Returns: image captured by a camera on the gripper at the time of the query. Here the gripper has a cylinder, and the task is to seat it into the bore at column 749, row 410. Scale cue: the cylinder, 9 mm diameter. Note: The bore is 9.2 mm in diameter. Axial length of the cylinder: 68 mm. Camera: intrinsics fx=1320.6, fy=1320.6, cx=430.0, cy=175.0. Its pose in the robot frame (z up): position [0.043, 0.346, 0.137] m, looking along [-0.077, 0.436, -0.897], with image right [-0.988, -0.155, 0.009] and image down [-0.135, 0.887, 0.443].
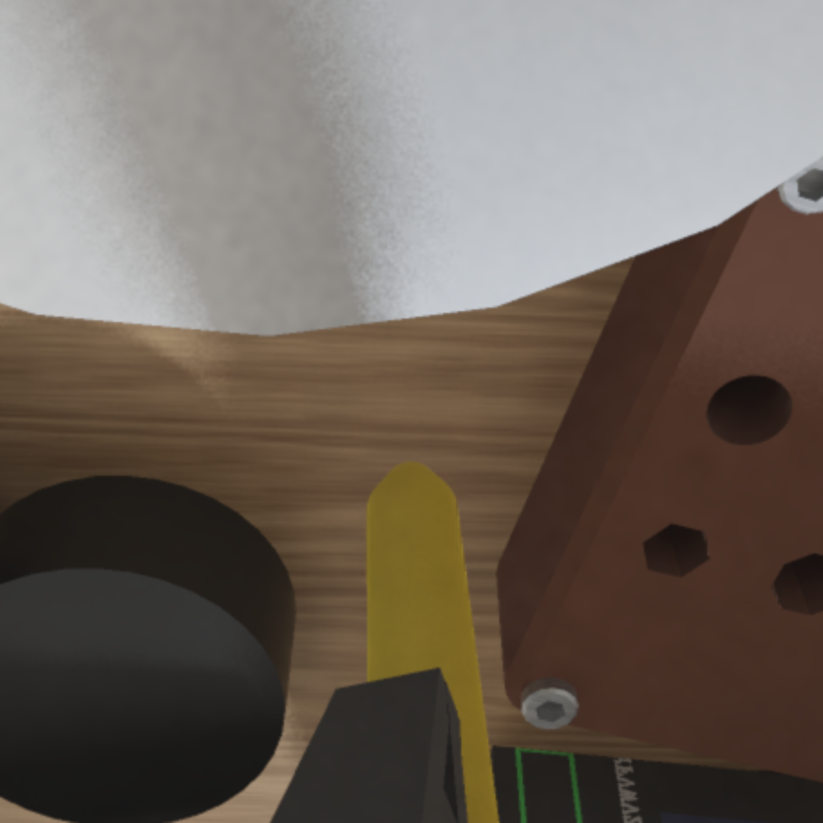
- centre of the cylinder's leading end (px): (410, 483)
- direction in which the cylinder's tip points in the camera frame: [-0.05, -0.28, 0.96]
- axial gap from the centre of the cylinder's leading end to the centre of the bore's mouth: 9.1 mm
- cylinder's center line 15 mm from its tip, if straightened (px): (409, 590)
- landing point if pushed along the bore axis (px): (410, 428)

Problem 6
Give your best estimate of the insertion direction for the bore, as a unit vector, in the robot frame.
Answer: [0.00, 0.00, -1.00]

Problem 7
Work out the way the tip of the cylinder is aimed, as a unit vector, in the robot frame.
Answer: [0.01, 0.18, -0.98]

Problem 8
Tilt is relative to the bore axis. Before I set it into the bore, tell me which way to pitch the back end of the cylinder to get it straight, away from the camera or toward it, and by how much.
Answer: Away from the camera by 9°

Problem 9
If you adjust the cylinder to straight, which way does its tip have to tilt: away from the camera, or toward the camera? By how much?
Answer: Toward the camera, 9 degrees

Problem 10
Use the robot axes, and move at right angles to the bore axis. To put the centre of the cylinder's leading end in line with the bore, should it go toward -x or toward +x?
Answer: -x

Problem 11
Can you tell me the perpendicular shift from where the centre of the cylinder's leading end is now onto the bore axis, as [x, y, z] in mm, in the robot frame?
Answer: [-35.8, -7.8, 0.0]

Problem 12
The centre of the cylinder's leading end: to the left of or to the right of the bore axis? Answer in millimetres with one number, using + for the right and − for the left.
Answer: -36.3

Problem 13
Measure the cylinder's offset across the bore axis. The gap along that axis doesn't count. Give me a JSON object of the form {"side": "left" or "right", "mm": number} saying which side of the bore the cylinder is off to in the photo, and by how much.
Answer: {"side": "left", "mm": 36.3}
